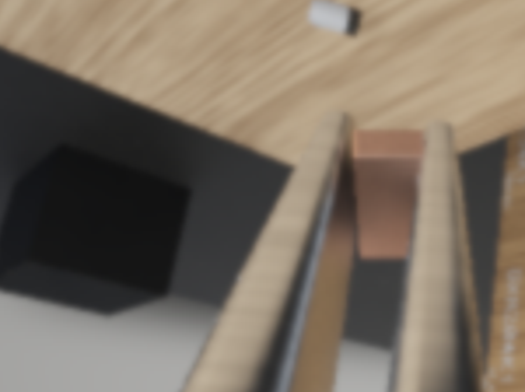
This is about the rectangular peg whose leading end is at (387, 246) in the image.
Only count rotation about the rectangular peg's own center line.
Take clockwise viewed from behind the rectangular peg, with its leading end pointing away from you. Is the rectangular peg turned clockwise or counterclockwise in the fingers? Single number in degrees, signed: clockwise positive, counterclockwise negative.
-9.4

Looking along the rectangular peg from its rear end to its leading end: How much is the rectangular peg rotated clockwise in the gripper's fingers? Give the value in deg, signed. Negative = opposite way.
-9.4

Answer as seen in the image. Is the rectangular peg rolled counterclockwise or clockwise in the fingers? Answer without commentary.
counterclockwise
